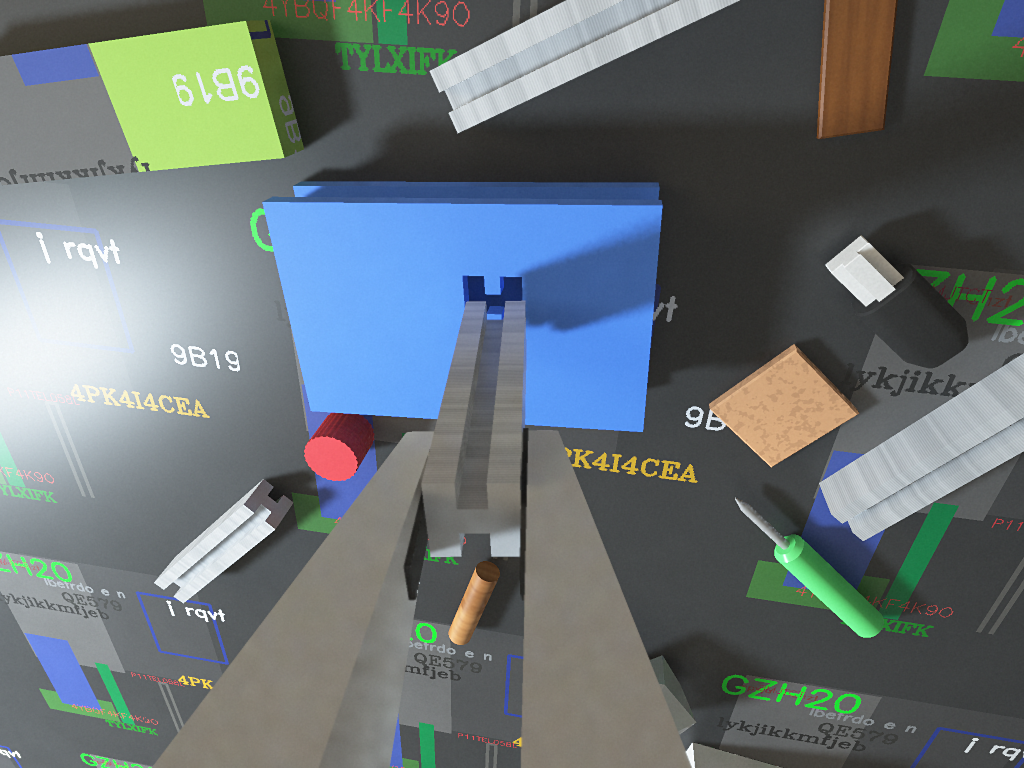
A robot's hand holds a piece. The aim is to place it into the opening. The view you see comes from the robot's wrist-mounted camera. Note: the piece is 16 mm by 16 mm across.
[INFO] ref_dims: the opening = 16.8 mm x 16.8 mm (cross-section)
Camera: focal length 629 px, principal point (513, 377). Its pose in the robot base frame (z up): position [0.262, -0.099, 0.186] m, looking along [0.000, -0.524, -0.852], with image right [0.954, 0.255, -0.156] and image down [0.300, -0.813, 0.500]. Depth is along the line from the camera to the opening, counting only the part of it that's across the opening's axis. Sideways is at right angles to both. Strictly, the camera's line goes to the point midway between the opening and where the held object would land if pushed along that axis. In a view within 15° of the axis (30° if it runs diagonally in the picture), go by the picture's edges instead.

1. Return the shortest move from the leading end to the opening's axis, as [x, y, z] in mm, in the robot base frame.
[-3.2, 3.1, 0.0]

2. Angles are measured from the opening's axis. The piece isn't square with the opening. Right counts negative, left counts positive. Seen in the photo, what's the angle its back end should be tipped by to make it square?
6°

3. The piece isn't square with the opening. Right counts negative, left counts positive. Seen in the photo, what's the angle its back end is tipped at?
-6°

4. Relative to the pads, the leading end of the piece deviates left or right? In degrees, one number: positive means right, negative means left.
0

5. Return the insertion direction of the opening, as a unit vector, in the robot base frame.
[0.00, 0.00, -1.00]

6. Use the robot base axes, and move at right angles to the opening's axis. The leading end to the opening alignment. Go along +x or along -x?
-x

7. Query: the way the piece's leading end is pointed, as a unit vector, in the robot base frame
[-0.12, -0.06, -0.99]

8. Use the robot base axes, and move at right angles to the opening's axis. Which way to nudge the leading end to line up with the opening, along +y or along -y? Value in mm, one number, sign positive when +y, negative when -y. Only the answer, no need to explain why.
3

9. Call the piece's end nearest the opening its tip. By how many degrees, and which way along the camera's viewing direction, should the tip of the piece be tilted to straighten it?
4° toward the camera

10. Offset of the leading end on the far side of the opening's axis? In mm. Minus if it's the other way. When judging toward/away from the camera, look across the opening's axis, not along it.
3

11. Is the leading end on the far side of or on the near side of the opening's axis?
far side
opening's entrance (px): (493, 304)
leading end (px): (497, 328)
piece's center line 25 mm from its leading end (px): (491, 371)
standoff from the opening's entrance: 7 mm
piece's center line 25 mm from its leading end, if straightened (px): (478, 373)
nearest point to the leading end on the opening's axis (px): (488, 315)
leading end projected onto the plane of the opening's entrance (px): (501, 317)
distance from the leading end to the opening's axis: 4 mm
